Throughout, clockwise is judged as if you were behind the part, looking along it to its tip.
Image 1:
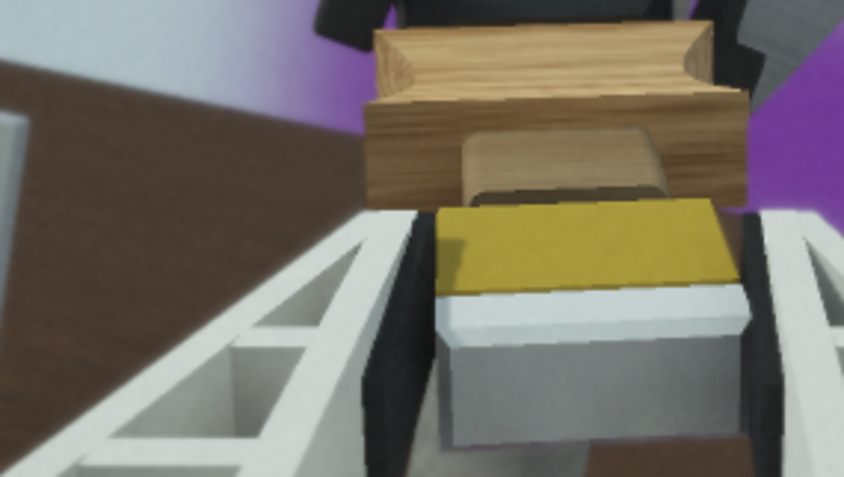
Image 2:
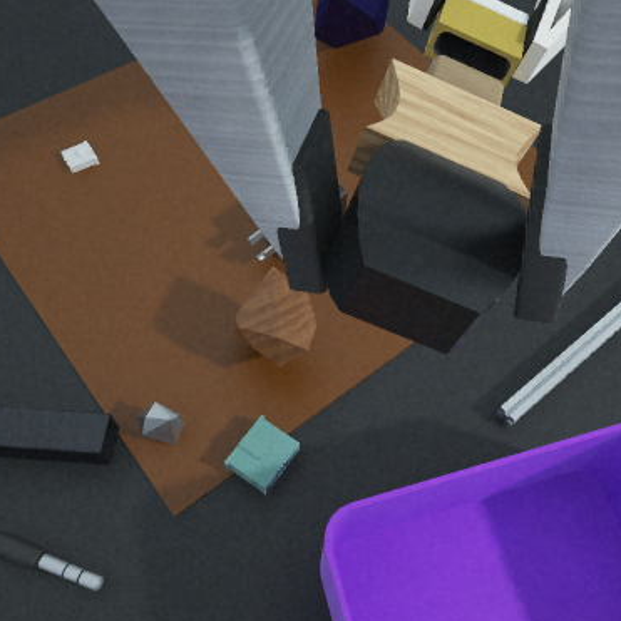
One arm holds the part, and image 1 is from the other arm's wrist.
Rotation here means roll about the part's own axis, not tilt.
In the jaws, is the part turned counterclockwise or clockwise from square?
clockwise

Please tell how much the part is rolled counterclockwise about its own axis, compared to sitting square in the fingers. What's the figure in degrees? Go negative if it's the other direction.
-23
